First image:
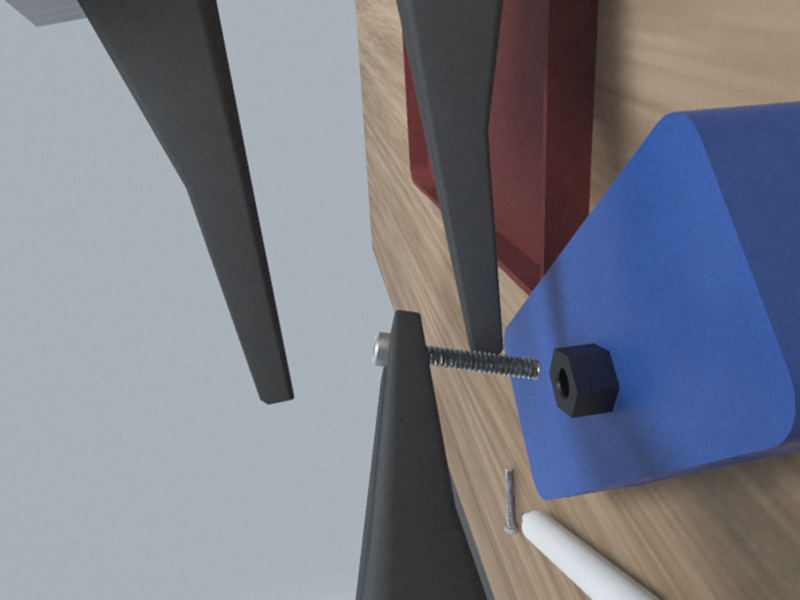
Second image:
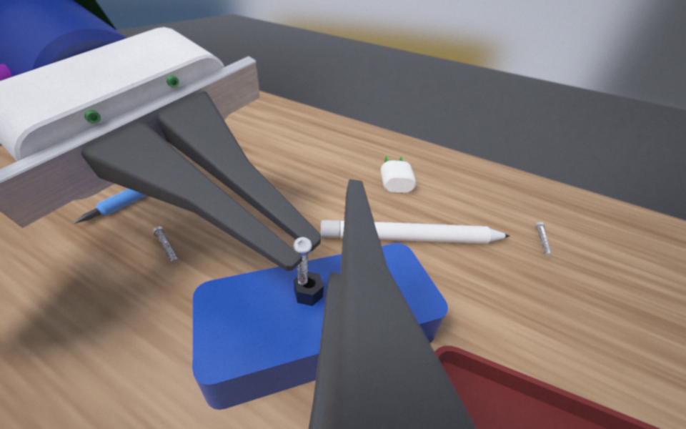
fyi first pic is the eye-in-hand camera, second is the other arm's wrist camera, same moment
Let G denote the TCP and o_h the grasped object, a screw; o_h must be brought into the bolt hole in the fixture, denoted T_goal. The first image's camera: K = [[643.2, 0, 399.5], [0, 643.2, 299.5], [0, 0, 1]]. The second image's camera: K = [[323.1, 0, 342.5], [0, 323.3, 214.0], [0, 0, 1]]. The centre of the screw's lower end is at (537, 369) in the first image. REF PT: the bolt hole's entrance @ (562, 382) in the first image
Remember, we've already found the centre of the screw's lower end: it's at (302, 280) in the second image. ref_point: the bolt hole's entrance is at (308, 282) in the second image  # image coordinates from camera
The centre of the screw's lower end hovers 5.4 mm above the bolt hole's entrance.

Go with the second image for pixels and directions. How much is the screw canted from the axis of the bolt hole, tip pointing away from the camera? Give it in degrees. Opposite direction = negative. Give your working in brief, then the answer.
Tip at (302, 280)
30 mm back along its center line: (302, 245)
If it were straight, that would be at (302, 227)
The difference has a component of 15.1 px nearer to the camera
At about 1.98 px/mm, that's 15.1 / 1.98 = 7.6 mm
Its tail end leans asin(7.6 / 30) = 15° that way, so its tip points further from the camera
=> 15

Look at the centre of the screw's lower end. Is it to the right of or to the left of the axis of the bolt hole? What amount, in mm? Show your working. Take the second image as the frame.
Tip at (302, 280), bolt hole at (308, 282)
Gap along the axis ≈ 5.4 mm
Pushed straight in, it lands at (302, 288)
Its miss has a component of 6.1 px to the left
Scale that way ≈ 2.31 px/mm
Offset = 6.1 / 2.31 = 2.6 mm
=> Left, 2.6 mm

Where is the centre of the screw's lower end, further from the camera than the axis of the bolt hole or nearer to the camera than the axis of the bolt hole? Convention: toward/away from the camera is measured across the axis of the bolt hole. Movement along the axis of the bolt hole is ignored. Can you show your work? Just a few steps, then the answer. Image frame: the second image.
The second image: tip at (302, 280), bolt hole at (308, 282)
The first image: tip at (537, 369), bolt hole at (562, 382)
Let g be the gap along the axis, d the offset away from the second image's camera, and s the offset to the right in the second image
s ≈ -2.6 mm
In the second image it looks 0.8 mm out along the axis: 0.62 g + 0.79 d + 0.01 s = 0.8
In the first image it looks 4.1 mm out along the axis: 0.94 g + 0.02 d + 0.35 s = 4.1
Solving: g = 5.4 mm, d = -3.2 mm
=> Nearer

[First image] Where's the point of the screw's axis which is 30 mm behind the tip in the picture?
(377, 348)

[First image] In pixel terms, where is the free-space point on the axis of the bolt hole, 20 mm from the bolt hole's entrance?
(460, 397)

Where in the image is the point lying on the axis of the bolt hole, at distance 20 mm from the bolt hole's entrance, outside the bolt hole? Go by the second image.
(309, 251)

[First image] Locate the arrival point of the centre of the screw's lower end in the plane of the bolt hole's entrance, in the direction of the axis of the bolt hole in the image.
(564, 365)

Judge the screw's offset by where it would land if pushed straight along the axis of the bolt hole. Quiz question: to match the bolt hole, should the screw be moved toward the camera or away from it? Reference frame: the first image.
Away from it
